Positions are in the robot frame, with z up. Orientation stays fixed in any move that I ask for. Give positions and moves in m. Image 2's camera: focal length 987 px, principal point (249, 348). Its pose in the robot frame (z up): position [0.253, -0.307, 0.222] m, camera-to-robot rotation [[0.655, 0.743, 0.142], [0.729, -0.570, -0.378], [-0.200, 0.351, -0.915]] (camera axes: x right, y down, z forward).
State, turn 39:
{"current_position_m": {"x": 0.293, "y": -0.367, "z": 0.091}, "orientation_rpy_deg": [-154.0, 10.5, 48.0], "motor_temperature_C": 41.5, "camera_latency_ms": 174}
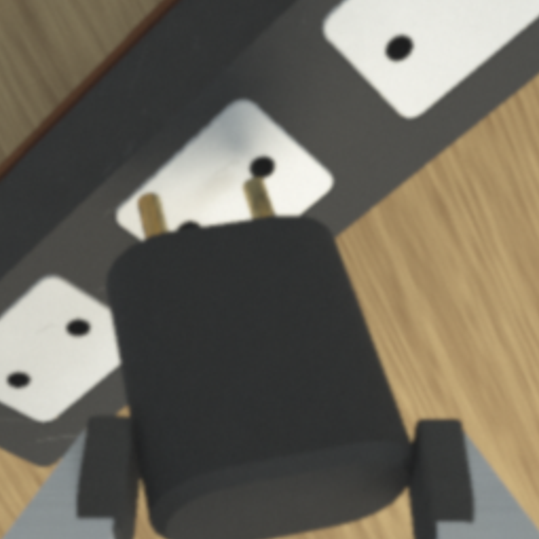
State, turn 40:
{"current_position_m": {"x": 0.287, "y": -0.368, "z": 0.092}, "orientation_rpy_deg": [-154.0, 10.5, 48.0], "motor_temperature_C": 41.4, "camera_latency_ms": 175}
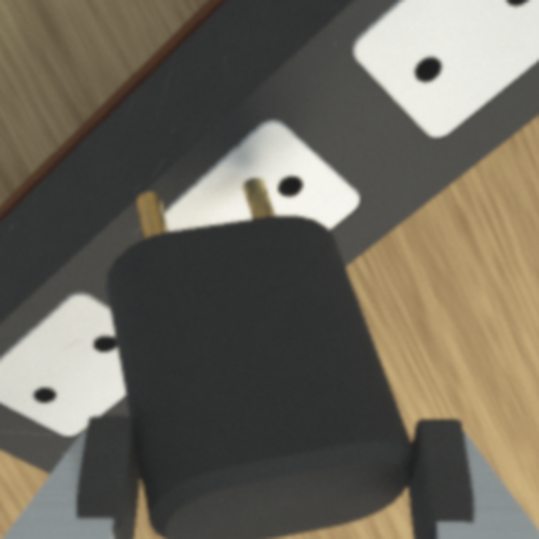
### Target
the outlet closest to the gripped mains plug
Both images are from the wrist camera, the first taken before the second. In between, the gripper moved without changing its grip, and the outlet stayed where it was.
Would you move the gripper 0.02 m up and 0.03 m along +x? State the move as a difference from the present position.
{"x": 0.030, "y": 0.000, "z": 0.020}
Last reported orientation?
[-154.0, 10.5, 48.0]
